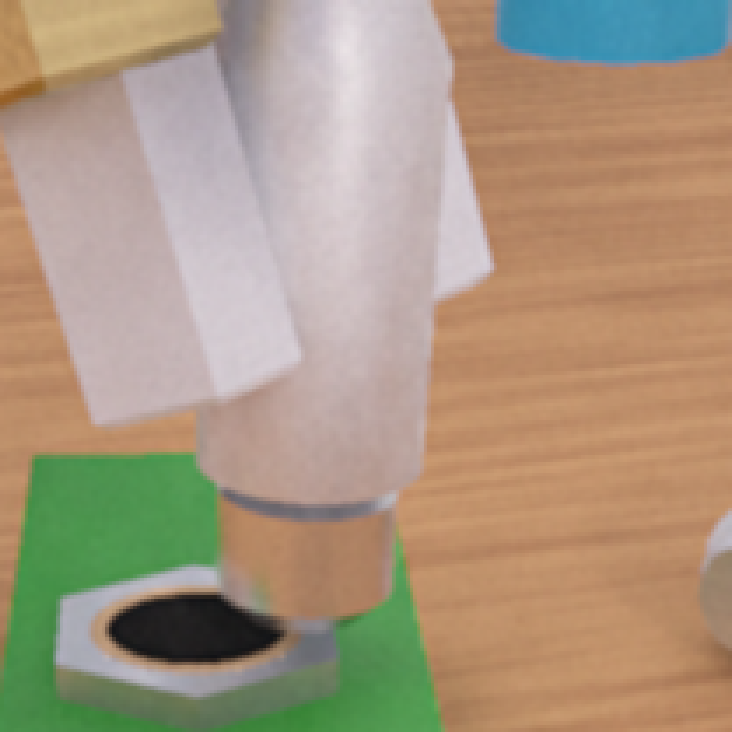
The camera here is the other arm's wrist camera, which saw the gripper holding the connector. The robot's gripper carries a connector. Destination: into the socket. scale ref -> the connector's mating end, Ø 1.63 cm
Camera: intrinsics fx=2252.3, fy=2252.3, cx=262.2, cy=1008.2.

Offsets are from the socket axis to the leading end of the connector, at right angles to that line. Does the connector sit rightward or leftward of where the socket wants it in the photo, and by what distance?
Rightward, 9.8 mm

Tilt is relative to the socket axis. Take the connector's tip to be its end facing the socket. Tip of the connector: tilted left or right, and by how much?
Left by 2.0°
